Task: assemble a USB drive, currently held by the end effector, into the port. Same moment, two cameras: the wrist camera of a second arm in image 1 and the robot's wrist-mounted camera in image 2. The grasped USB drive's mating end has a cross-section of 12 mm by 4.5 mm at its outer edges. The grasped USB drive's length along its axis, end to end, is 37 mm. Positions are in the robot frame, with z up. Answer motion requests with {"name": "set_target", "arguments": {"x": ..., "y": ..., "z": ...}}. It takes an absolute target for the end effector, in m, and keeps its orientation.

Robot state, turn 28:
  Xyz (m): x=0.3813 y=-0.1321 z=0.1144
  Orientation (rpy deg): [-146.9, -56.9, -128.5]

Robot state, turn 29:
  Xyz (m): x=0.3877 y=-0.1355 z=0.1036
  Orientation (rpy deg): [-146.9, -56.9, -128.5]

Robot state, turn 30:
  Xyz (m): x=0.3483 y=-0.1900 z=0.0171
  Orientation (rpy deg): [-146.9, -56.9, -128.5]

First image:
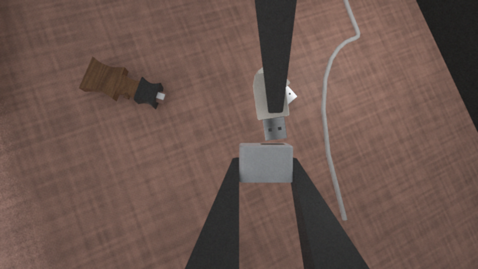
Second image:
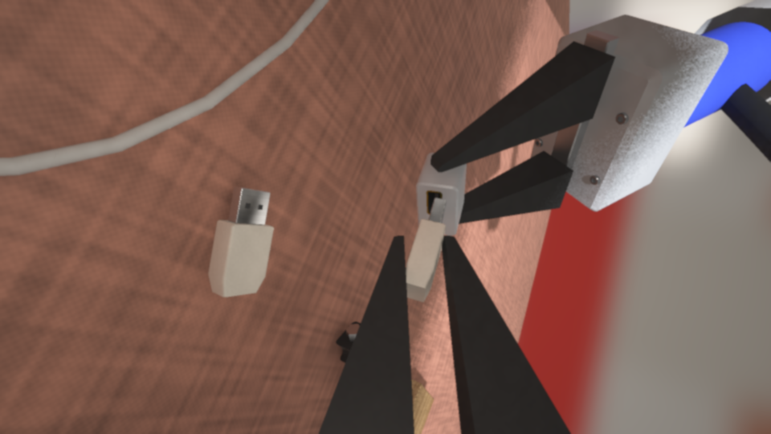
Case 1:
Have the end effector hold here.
{"name": "set_target", "arguments": {"x": 0.3483, "y": -0.1900, "z": 0.0171}}

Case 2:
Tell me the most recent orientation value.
[-146.9, -56.9, -128.5]
